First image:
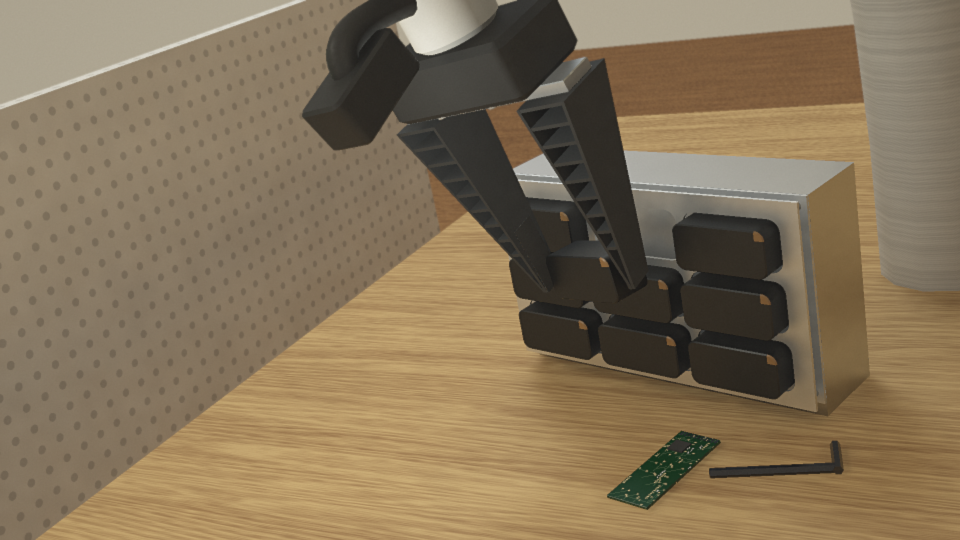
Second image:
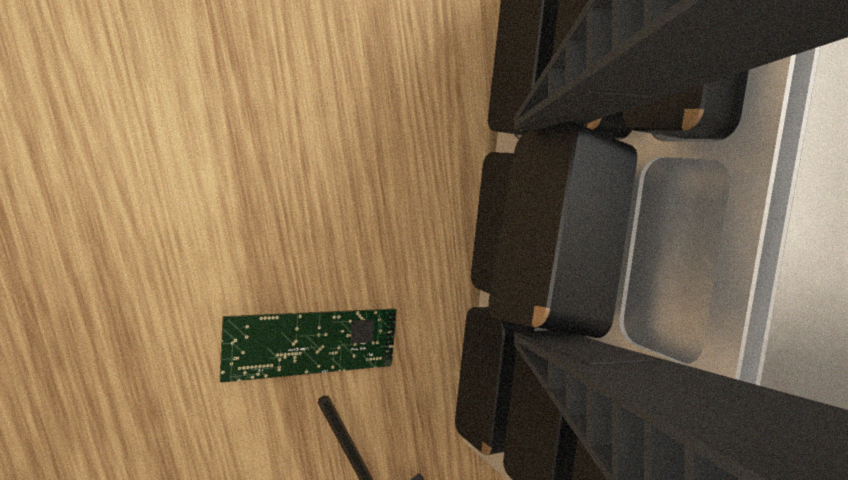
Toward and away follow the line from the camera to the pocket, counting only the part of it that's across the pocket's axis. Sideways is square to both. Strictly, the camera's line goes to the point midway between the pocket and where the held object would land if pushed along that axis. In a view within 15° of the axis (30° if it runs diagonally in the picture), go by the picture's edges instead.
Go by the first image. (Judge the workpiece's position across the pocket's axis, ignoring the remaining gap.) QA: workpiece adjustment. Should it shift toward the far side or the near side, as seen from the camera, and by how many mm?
Near side, 7.6 mm
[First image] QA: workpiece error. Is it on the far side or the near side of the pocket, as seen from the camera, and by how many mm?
Far side, 7.6 mm
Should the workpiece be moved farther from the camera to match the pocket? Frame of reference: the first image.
No
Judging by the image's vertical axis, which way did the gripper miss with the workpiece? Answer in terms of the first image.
Down
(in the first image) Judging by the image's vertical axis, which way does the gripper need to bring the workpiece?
Up
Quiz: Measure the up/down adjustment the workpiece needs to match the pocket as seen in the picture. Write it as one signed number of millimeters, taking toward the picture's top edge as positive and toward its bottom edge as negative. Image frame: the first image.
+7.2 mm
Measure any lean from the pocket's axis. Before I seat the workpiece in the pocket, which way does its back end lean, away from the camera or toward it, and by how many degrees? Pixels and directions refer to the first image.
Away from the camera, by 10 degrees.
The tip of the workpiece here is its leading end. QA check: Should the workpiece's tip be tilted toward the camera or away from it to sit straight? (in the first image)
The tip should be tilted 10° away from the camera.
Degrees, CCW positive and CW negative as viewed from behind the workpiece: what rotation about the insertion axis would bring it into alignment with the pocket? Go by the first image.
-9°
